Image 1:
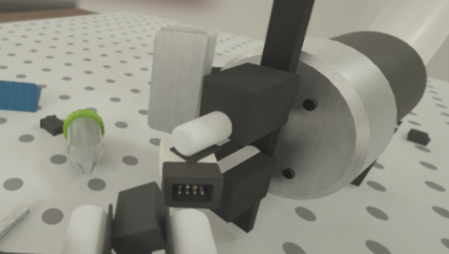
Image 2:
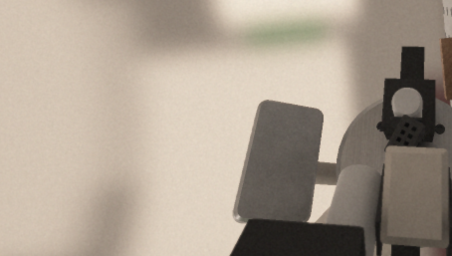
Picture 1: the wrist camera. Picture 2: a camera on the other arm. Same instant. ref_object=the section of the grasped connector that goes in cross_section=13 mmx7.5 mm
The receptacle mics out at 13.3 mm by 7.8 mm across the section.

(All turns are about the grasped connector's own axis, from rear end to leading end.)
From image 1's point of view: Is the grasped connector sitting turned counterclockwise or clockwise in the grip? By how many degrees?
26.7 degrees counterclockwise

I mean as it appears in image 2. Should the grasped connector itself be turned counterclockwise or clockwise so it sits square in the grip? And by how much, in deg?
26.7 degrees counterclockwise
